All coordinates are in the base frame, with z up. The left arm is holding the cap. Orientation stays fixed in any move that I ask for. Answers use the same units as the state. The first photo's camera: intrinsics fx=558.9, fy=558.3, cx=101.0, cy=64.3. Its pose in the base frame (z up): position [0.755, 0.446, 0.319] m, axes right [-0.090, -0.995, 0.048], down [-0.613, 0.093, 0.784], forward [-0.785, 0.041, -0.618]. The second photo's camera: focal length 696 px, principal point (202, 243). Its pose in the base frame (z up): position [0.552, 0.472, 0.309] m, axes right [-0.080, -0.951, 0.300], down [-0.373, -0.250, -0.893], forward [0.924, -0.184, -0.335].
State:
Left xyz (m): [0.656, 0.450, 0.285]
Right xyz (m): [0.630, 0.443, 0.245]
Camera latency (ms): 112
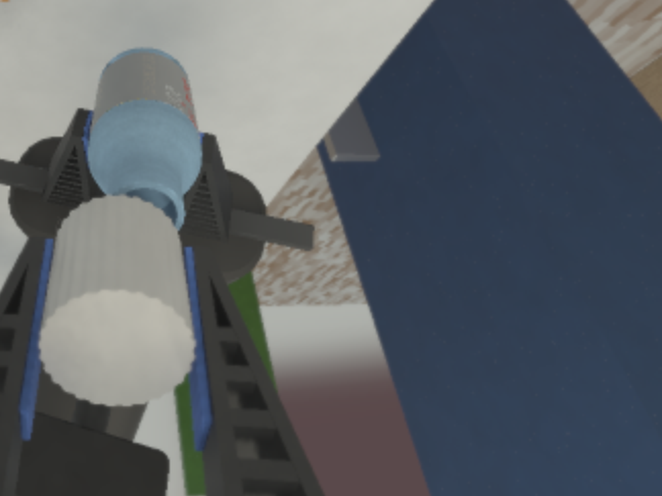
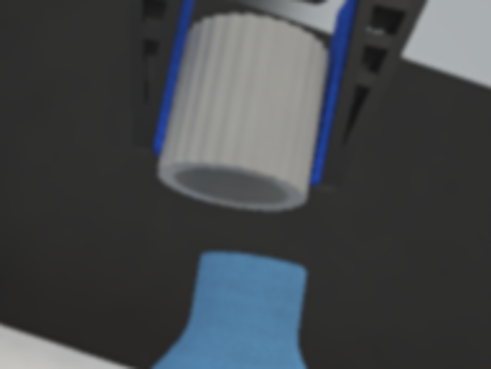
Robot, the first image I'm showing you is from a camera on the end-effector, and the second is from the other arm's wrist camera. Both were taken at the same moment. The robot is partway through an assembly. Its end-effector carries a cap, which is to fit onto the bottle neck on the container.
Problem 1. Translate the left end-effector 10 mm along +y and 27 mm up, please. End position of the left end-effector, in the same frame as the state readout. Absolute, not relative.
[0.656, 0.460, 0.312]
